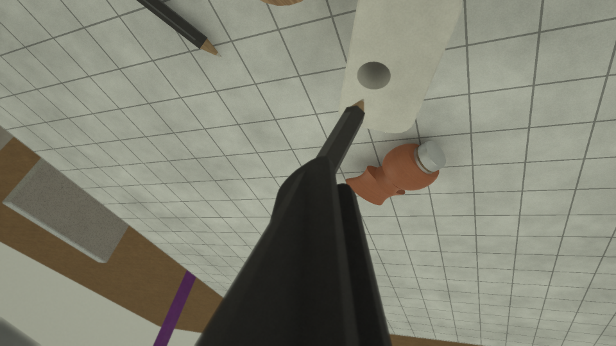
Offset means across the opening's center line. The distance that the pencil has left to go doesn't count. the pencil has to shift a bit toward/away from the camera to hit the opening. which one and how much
away, 3.2 mm
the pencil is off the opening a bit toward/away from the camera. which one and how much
toward, 3.2 mm
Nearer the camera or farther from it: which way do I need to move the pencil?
Farther from it.
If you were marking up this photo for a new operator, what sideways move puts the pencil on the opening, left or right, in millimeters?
Right, 3.1 mm
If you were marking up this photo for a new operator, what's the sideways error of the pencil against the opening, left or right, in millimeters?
Left, 3.1 mm
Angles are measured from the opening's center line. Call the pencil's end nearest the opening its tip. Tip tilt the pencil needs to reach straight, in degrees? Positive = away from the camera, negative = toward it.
-11.0°
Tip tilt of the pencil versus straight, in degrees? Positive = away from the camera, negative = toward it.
+11.0°
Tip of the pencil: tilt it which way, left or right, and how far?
9.4° to the left
